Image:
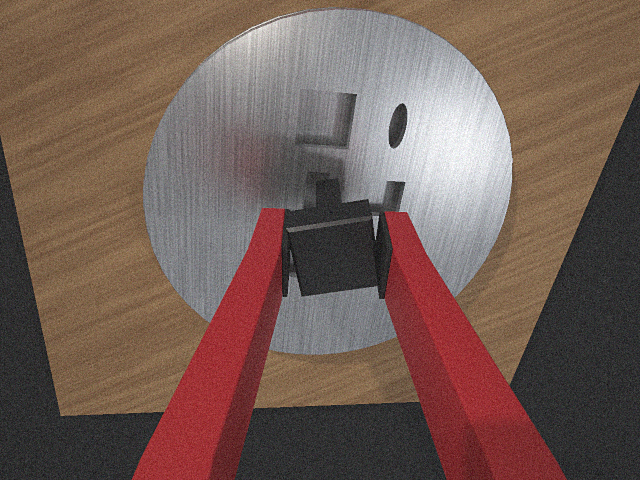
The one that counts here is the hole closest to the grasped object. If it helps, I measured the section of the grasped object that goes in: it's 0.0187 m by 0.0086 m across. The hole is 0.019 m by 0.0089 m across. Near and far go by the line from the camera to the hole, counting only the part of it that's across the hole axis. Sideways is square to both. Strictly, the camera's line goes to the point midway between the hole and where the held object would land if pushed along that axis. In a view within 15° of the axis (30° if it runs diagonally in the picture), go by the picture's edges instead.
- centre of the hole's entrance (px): [316, 195]
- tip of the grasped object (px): [330, 201]
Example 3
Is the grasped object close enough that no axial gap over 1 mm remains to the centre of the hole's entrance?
yes
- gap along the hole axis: 1 mm
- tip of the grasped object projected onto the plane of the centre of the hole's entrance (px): [330, 200]
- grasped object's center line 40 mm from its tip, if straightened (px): [352, 252]
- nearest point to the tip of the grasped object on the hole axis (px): [316, 196]
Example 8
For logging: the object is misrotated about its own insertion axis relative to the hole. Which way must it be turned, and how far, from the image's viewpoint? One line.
clockwise 16 degrees
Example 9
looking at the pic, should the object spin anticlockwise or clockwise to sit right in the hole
clockwise
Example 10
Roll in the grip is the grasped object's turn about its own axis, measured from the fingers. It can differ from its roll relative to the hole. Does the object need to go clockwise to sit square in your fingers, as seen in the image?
Yes
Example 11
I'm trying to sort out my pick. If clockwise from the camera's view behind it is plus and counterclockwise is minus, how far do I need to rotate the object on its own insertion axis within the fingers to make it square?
12°
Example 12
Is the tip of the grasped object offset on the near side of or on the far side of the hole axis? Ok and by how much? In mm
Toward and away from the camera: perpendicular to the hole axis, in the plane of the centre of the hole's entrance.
far side, 4 mm
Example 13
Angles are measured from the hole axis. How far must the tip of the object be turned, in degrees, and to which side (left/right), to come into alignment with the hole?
8 degrees, left
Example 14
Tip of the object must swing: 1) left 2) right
1
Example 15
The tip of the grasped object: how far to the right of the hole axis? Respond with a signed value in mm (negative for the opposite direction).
4
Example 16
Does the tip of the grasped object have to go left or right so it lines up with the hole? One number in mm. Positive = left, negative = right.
4
